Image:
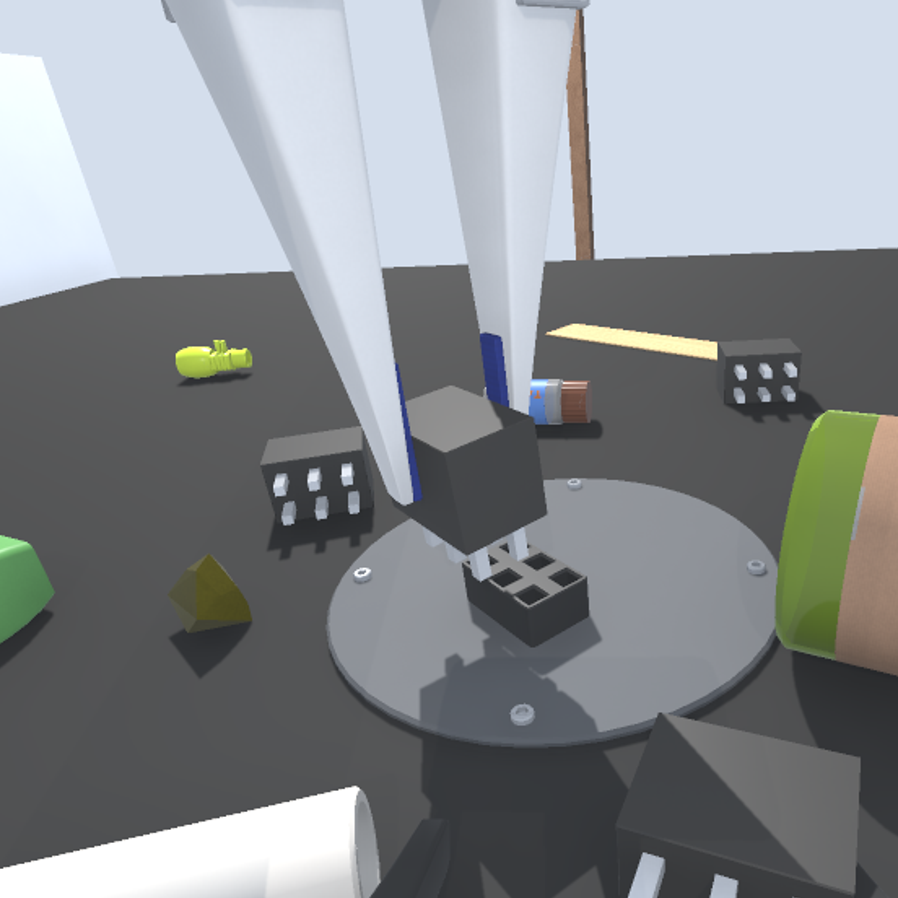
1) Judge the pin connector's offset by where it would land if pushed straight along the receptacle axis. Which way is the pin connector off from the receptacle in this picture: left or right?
left
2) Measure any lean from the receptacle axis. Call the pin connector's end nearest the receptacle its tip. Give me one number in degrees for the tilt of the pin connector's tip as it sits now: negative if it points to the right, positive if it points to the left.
-3°
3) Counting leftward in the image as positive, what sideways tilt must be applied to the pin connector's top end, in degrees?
-3°
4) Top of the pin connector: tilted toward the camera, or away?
Toward
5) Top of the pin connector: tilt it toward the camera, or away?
Away
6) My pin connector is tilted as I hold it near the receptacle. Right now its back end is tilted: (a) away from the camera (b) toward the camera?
b
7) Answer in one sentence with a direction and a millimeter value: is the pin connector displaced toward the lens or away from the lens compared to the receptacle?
It is displaced 4.1 mm toward the lens.
